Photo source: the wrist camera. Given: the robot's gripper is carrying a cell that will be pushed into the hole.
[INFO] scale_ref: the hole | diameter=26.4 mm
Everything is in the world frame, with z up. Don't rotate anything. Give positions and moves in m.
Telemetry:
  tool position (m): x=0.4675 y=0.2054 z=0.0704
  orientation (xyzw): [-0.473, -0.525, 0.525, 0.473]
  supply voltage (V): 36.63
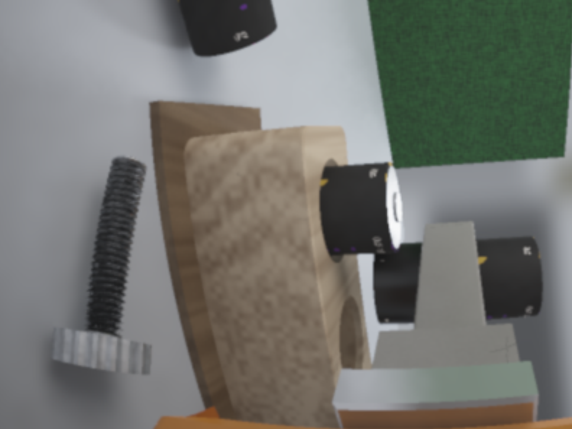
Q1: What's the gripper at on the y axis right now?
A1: 0.2054 m
